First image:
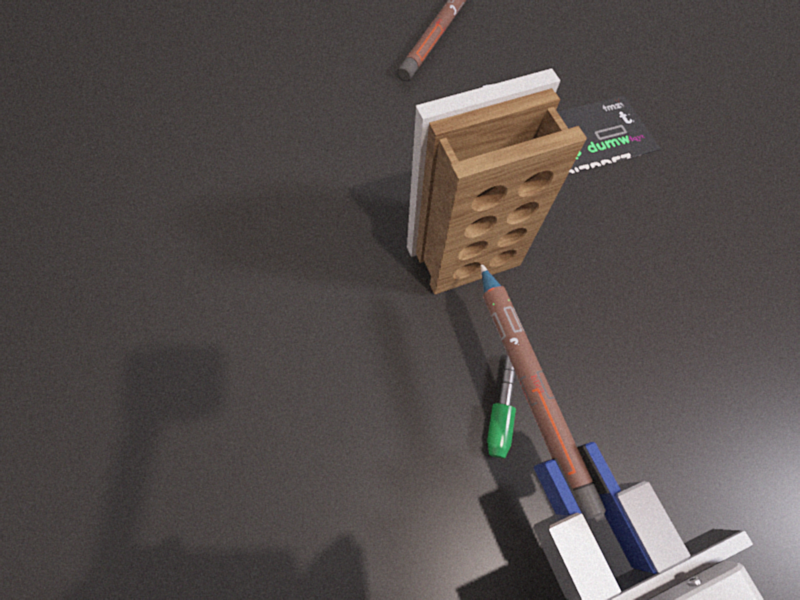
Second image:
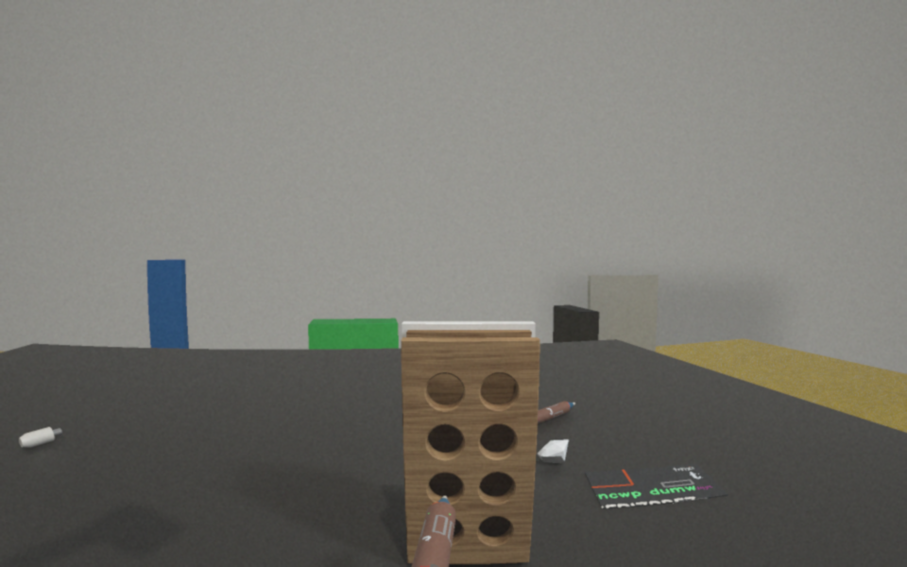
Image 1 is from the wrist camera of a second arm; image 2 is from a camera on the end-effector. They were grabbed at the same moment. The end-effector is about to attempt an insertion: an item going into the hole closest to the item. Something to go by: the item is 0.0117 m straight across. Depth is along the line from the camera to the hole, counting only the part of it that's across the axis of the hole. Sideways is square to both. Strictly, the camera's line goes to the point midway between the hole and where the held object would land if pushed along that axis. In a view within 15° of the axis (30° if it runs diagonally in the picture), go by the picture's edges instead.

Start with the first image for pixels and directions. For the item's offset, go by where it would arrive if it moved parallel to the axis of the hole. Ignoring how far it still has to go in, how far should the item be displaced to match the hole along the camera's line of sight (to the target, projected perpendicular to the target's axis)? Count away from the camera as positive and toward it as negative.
+1 mm
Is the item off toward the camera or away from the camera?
toward the camera
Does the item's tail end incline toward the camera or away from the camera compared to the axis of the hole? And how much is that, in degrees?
4° toward
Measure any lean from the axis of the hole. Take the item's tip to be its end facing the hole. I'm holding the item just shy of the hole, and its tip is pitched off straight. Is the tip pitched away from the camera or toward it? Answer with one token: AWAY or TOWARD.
AWAY
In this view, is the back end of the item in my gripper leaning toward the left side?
Yes
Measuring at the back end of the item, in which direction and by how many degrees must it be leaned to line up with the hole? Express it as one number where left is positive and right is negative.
-3°
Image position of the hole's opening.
(473, 250)
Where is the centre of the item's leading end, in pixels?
(481, 265)
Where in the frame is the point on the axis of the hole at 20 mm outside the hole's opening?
(489, 282)
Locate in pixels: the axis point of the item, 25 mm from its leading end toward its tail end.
(500, 306)
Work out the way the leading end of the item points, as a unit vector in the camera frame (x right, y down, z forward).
[-0.29, -0.86, 0.42]
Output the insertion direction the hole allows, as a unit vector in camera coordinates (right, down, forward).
[-0.36, -0.86, 0.37]
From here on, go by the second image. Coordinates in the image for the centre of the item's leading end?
(444, 497)
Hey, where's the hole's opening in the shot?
(445, 489)
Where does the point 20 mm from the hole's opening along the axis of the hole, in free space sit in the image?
(444, 510)
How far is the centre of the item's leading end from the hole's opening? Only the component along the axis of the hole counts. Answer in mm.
10 mm
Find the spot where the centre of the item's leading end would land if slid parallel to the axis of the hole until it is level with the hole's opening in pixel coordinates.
(445, 486)
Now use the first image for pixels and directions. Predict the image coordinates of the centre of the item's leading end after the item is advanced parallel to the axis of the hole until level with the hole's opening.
(473, 249)
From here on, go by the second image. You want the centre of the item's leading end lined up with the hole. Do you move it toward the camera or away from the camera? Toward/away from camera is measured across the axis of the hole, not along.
away
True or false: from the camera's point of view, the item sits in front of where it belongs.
True
